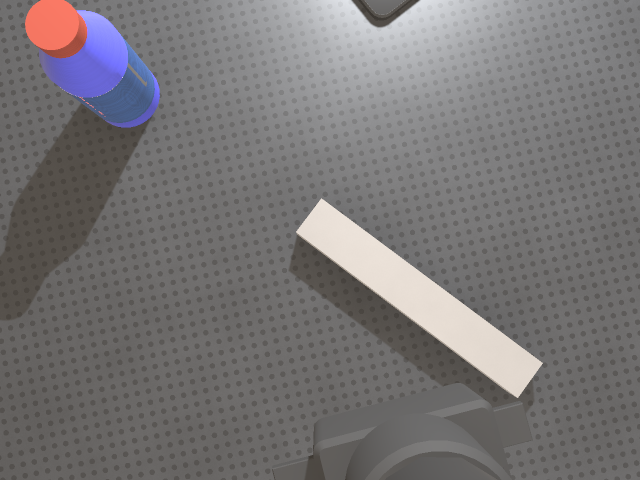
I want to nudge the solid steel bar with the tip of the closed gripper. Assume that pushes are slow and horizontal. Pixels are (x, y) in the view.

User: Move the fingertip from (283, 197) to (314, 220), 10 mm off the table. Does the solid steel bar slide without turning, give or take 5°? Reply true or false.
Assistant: true
